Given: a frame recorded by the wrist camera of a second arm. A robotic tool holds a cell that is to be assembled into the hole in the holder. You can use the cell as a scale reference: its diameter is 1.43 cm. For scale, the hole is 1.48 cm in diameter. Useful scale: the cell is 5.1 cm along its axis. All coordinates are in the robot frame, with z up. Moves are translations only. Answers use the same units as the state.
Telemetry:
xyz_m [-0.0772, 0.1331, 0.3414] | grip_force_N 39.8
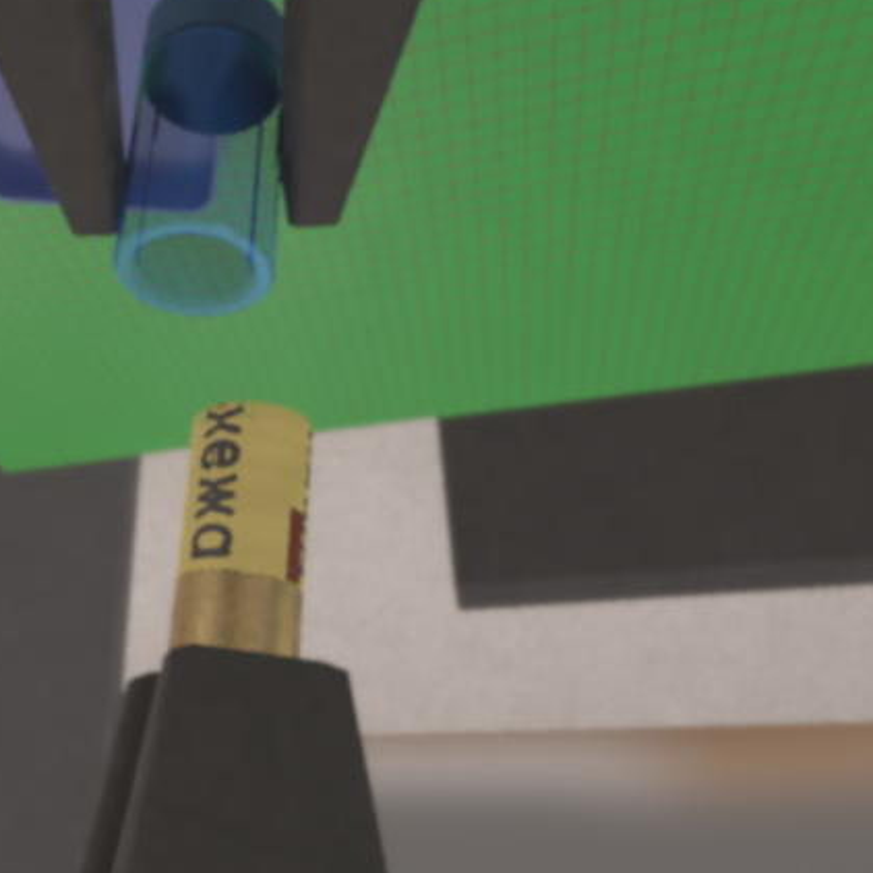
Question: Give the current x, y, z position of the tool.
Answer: [-0.0772, 0.1331, 0.3414]
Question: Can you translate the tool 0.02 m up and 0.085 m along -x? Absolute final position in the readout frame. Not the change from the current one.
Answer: [-0.1622, 0.1331, 0.3614]
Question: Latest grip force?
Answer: 39.8 N
